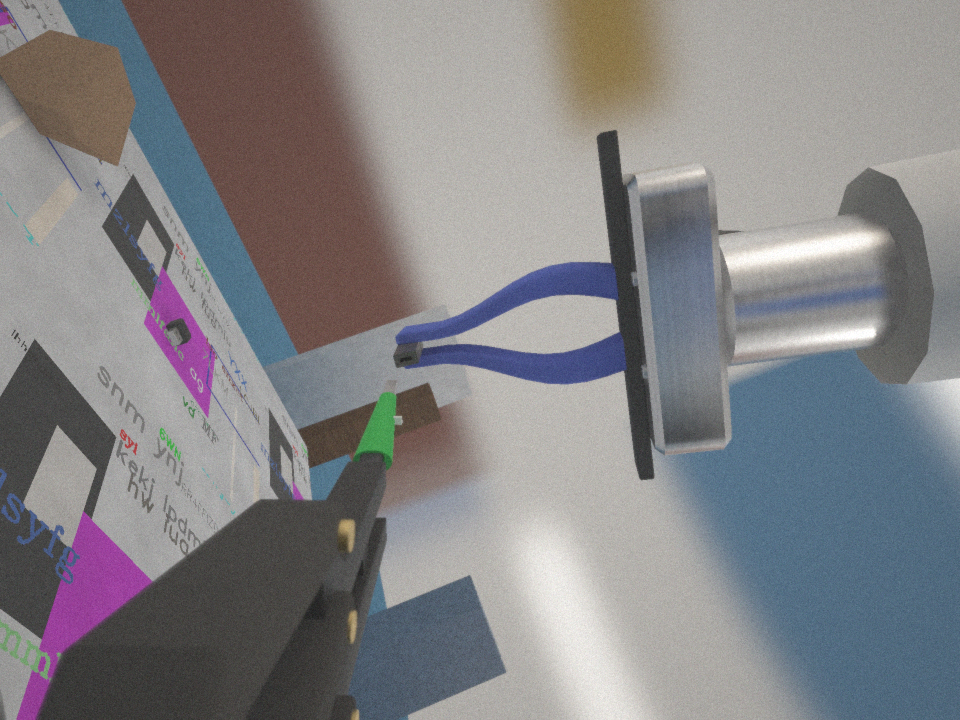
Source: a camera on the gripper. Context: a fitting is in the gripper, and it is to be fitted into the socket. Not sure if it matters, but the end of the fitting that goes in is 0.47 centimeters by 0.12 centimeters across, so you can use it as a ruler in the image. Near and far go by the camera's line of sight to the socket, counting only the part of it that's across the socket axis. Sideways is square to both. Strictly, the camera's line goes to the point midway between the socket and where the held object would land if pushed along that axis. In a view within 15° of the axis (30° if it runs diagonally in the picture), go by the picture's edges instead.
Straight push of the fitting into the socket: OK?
Not yet. Tilt the fitting's back end 3 degrees left and 3 degrees toward the camera, pivoting on its leading end. Turn it 15 degrees counterclockwise, as seen from its back end. Shift the fitting 2.0 mm right and 7.9 mm toward the camera. Then slide it straight in.
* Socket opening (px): [405, 359]
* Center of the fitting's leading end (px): [391, 381]
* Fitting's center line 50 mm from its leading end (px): [376, 446]
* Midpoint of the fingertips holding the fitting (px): [367, 502]
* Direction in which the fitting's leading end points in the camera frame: [-0.05, -0.34, 0.94]
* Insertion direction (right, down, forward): [-0.02, -0.27, 0.96]
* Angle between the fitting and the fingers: 7 degrees
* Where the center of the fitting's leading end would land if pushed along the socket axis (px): [394, 376]
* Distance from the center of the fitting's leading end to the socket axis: 8.1 mm
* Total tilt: 5 degrees
